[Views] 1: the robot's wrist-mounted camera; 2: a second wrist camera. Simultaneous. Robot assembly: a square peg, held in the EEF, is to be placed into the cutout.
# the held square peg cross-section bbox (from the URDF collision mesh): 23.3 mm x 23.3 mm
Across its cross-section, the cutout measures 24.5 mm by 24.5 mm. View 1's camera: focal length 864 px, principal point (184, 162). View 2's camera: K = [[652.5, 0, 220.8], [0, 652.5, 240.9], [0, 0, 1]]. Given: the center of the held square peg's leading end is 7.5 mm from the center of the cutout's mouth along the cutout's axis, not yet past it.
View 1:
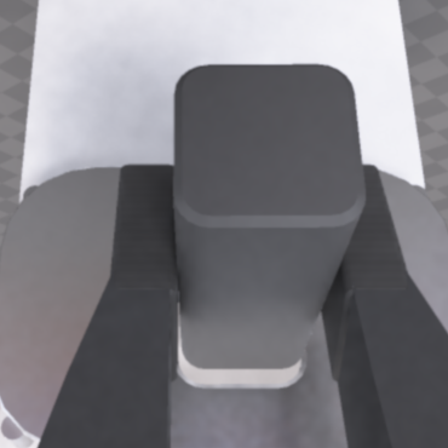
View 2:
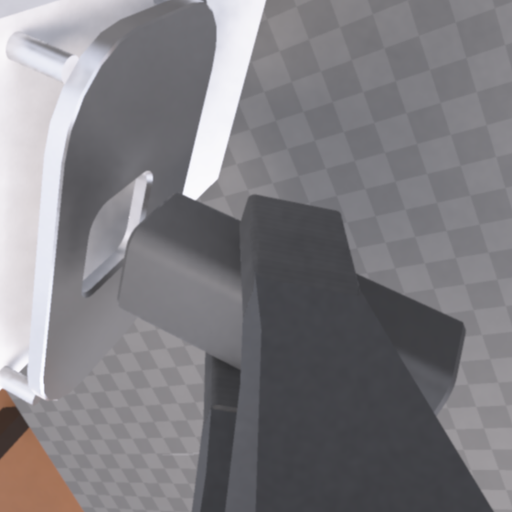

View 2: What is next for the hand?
It's lined up and straight, so guide it straight in.
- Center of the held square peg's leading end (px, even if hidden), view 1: (241, 310)
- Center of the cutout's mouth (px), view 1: (239, 322)
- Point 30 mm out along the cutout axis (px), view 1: (248, 269)
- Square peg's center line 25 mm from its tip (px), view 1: (248, 264)
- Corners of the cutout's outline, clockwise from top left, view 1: (178, 265), (296, 264), (303, 382), (178, 382)
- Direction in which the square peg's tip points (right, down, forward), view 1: [0.01, 0.46, 0.89]
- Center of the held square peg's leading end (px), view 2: (146, 248)
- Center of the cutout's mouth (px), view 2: (118, 234)
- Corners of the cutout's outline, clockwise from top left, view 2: (94, 215), (153, 168), (137, 249), (81, 302)
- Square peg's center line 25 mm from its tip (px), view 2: (245, 296)
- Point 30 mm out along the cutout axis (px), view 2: (235, 291)
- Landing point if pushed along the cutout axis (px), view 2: (118, 234)
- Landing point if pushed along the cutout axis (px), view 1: (239, 322)
